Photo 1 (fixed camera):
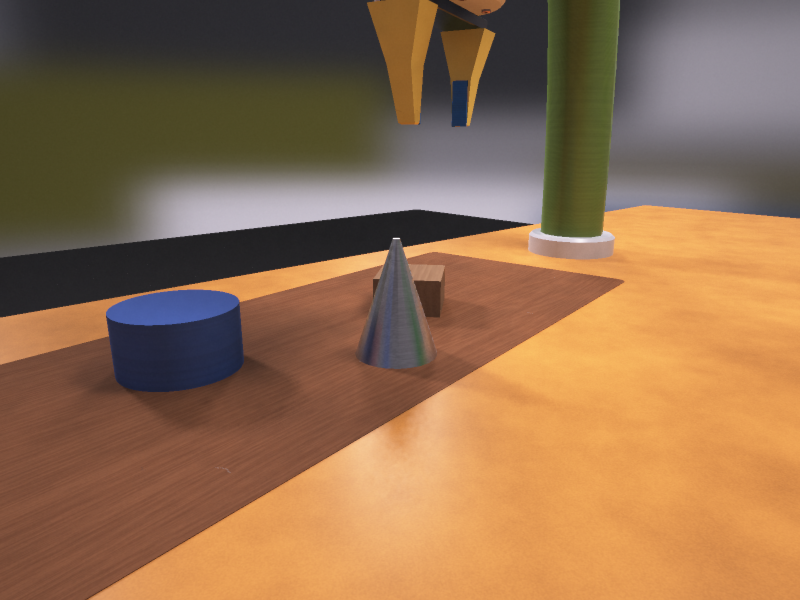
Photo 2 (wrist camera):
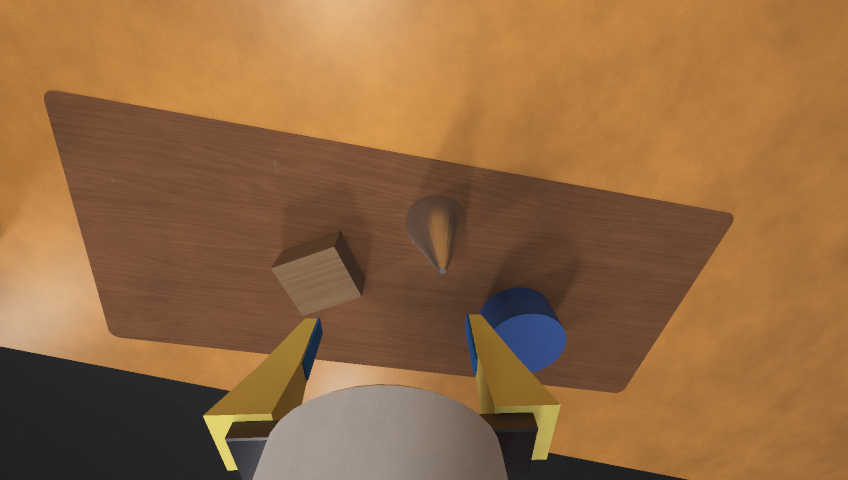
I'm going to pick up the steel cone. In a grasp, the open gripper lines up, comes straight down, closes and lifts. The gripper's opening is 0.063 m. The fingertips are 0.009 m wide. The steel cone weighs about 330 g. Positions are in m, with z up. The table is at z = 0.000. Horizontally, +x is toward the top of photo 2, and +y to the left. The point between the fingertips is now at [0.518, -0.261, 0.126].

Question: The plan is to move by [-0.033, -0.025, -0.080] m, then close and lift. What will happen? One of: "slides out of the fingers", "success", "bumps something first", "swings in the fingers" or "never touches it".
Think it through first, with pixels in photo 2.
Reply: Open fingertips: [391, 282] and [484, 280]
Their height above the table: 0.046 m
Way in: clear.
Between the pads: nothing. They close 0.009 m to the side of it.
Answer: never touches it

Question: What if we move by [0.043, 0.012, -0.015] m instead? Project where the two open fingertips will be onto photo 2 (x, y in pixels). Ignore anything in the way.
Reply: [285, 221] and [437, 218]

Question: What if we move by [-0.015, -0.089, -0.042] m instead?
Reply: [499, 292] and [609, 290]

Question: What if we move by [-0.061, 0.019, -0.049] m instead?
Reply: [321, 348] and [420, 345]

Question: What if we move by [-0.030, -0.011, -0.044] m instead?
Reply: [364, 313] and [472, 310]
